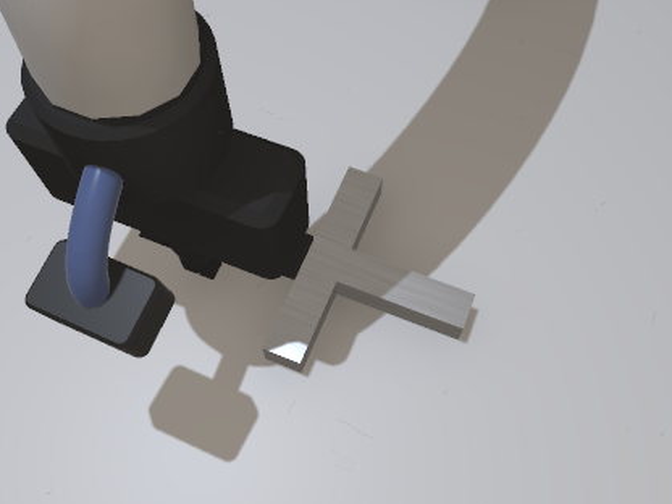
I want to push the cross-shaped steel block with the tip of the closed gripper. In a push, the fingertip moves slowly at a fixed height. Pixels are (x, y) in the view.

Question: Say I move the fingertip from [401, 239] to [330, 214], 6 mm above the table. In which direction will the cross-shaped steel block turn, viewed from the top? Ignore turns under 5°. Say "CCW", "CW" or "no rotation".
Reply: CCW
